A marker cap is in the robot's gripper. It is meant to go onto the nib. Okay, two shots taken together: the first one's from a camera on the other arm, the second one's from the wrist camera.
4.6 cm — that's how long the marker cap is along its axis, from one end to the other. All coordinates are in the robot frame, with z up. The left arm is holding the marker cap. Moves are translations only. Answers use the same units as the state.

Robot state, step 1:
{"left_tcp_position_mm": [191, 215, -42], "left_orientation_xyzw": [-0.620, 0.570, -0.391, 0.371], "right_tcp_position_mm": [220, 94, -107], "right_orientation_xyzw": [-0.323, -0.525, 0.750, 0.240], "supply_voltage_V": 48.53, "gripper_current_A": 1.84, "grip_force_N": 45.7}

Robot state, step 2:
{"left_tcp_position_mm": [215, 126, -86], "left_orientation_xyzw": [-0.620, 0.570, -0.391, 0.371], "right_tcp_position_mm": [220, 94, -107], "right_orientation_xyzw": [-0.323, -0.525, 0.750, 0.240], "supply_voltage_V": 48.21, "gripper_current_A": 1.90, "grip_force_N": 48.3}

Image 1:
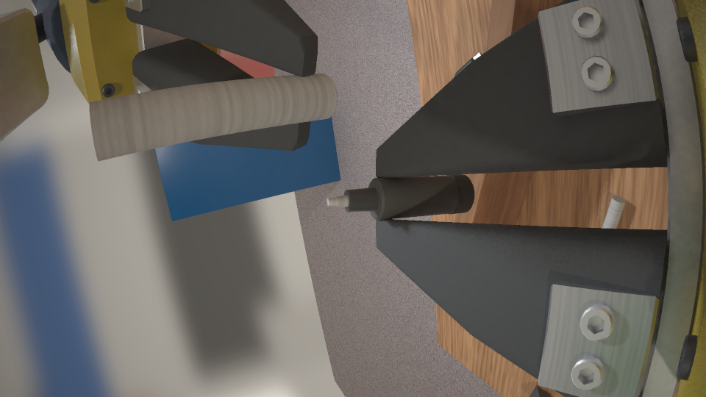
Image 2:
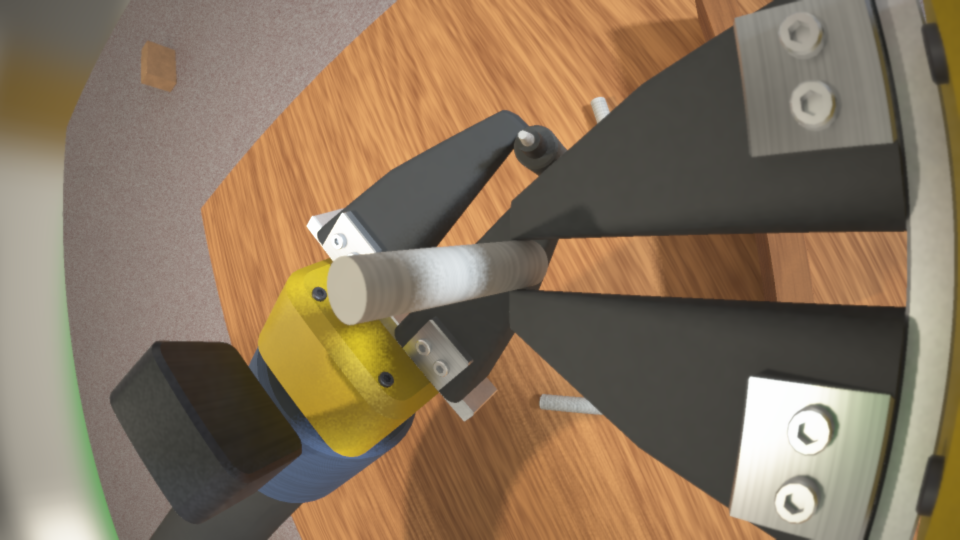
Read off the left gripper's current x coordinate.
215

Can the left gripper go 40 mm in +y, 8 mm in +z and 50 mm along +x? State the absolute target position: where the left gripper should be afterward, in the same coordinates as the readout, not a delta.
[265, 166, -78]
